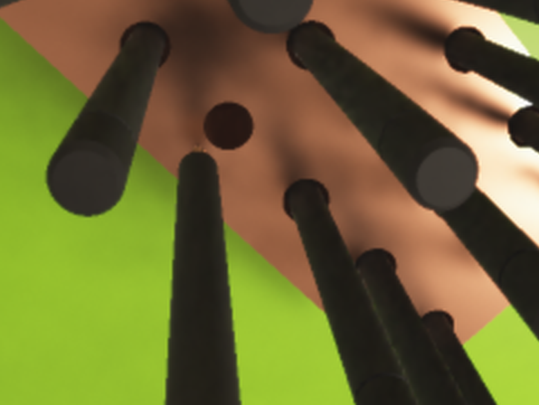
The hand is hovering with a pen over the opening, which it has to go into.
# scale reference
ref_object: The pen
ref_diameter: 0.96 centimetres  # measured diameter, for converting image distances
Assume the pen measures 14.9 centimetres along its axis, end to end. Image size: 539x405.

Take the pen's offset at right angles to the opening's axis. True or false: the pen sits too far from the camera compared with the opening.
True
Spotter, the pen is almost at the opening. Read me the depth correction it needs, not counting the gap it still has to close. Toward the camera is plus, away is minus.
+5 mm
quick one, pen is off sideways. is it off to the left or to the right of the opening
to the left
